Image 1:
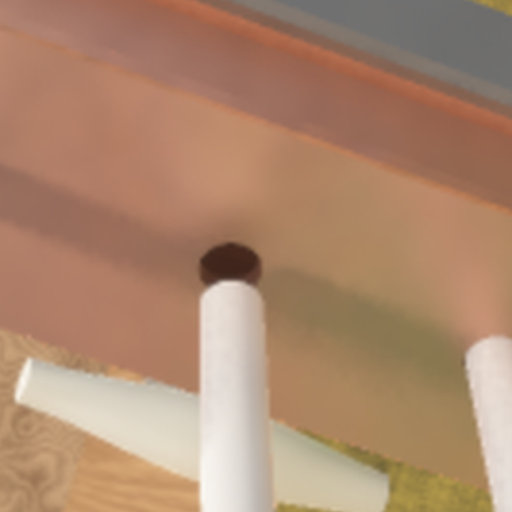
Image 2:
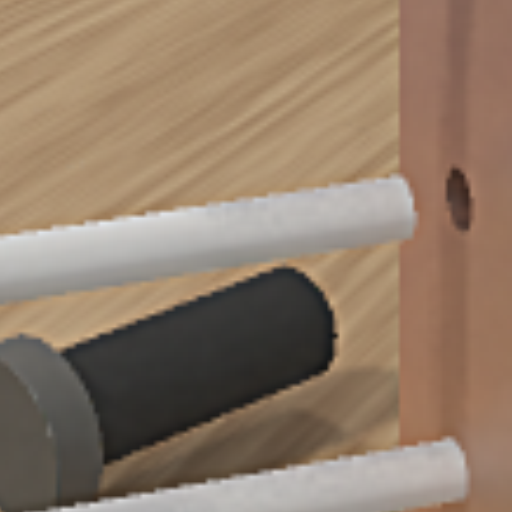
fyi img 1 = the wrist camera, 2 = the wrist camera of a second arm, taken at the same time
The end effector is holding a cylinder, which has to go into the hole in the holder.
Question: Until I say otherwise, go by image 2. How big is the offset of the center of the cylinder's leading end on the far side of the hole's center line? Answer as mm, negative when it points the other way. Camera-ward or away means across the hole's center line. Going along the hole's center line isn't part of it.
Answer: 0.0
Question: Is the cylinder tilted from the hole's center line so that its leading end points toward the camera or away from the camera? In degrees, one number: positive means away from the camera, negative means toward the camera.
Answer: 0
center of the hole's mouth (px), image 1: (230,269)
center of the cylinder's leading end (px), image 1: (231,306)
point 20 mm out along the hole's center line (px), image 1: (234,404)
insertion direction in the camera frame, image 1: [-0.01, -0.44, 0.90]
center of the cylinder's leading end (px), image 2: (403,208)
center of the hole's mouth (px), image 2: (459,199)
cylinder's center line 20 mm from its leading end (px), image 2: (208,238)
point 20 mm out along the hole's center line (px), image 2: (266,228)
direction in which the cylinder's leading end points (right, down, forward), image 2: [0.96, -0.15, 0.25]
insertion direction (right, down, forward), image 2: [0.96, -0.14, 0.26]
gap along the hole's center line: 5.9 mm
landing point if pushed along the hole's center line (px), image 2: (459,199)
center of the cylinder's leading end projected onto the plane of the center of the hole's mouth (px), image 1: (230,269)
